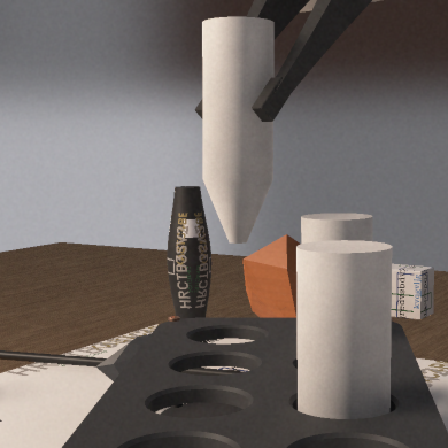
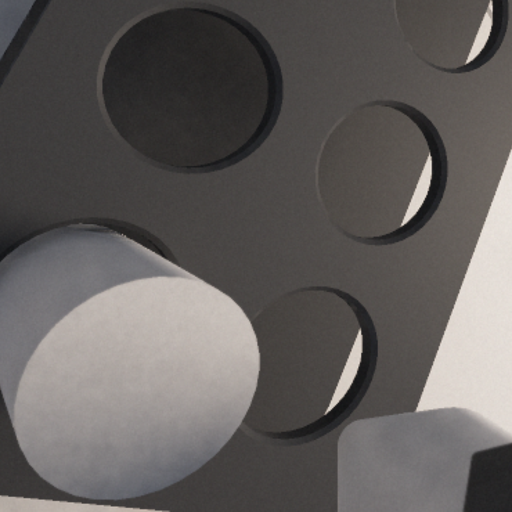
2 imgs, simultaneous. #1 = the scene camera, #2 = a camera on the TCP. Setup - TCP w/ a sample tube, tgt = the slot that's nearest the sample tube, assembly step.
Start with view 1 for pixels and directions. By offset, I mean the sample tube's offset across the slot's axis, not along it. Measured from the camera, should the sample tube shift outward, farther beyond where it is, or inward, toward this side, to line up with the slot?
Inward
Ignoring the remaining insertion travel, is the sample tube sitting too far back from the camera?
Yes.
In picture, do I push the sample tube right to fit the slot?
No
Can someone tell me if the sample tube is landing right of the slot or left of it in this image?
It's landing right of it.
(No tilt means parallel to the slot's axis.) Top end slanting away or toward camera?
away
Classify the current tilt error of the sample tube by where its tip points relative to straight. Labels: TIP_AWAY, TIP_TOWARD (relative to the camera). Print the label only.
TIP_TOWARD
